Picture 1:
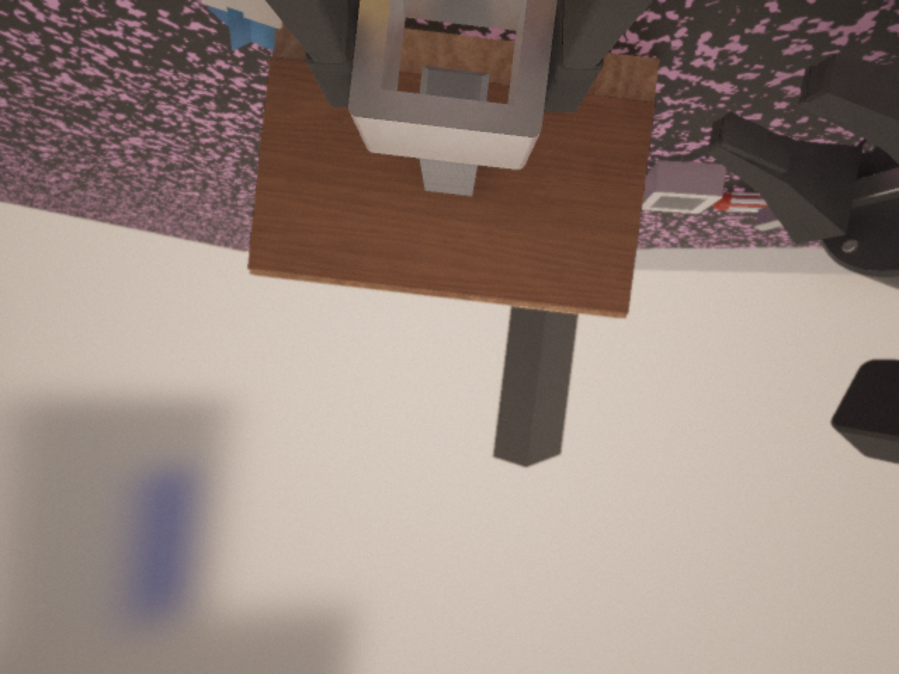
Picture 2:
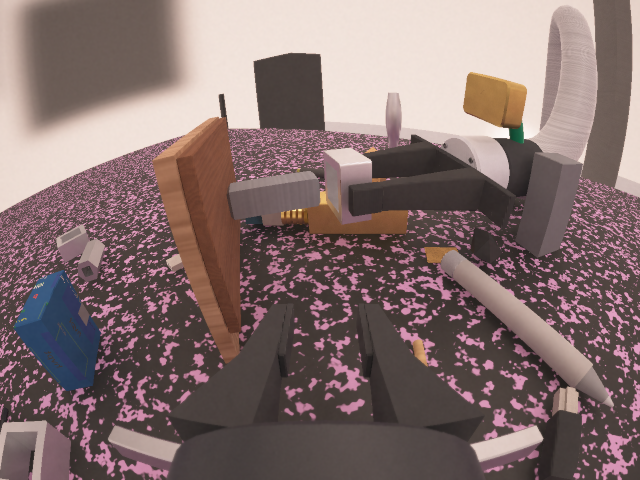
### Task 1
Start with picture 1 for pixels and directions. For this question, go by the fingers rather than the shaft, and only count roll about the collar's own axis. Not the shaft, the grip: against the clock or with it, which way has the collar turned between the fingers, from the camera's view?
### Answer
with
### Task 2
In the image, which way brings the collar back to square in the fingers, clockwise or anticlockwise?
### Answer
anticlockwise
